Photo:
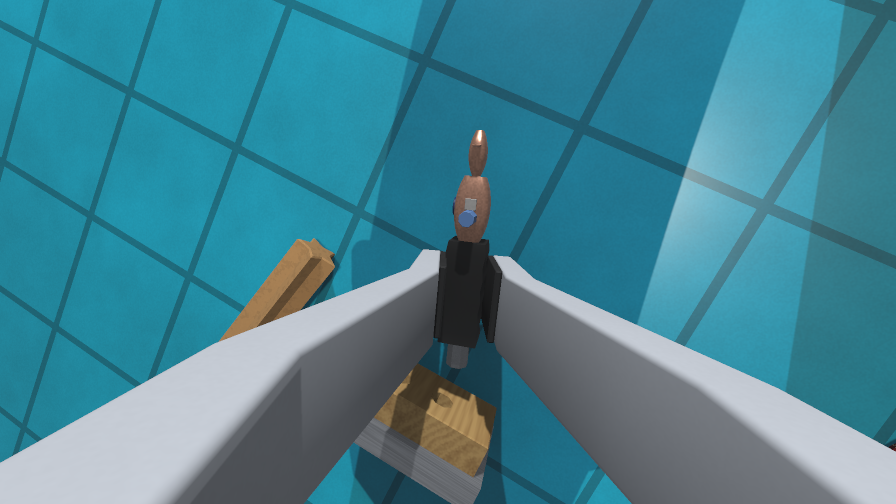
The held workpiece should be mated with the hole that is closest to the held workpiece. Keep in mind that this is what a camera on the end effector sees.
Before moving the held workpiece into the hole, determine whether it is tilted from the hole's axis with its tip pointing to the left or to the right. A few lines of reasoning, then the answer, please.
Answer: Tip at (456, 363)
50 mm back along its center line: (472, 206)
If it were straight, that would be at (526, 221)
The difference has a component of 53.4 px to the left
At about 3.38 px/mm, that's 53.4 / 3.38 = 15.8 mm
Its rear end leans asin(15.8 / 50) = 18° that way, so its tip points to the right
Final answer: Right

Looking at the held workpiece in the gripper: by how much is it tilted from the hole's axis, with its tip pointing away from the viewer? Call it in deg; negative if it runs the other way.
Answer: 6

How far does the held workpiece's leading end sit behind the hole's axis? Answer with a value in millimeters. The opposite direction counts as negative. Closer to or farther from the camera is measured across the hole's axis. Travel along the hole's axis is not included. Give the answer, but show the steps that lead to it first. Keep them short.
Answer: Tip at (456, 363), hole at (442, 399)
Gap along the axis ≈ 10.8 mm
Pushed straight in, it lands at (442, 392)
Its miss has a component of 6.9 px away from the viewer
Scale that way ≈ 1.56 px/mm
Offset = 6.9 / 1.56 = 4.4 mm
Final answer: 4.4

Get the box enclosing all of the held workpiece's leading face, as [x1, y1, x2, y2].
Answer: [446, 358, 467, 369]

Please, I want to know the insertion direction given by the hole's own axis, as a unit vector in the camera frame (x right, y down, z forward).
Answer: [-0.41, 0.90, 0.15]

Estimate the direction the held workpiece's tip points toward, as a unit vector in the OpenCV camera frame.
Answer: [-0.09, 0.98, 0.20]
